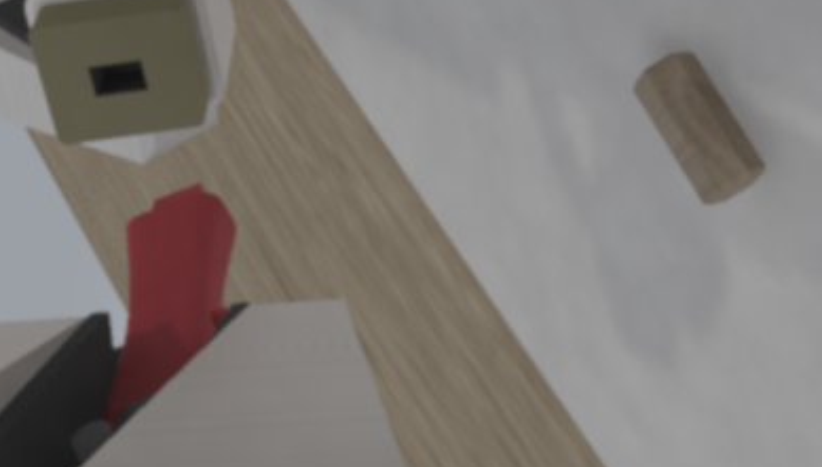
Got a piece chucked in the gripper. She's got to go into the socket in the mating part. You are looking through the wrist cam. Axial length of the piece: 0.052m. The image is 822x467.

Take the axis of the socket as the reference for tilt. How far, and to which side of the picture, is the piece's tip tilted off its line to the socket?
3° to the left
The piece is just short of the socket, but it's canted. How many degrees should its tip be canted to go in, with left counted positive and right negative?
-3°
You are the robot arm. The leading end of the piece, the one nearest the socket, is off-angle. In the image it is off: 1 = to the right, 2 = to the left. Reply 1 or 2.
2
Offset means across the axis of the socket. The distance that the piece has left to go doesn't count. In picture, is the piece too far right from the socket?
Yes
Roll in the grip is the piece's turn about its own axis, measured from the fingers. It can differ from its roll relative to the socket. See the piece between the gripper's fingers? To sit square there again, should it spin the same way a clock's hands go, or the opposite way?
It should spin the same way as a clock's hands, by 16°.
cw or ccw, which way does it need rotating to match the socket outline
cw
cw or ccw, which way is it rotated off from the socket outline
ccw
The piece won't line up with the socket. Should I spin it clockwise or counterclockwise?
Spin it 13° clockwise.
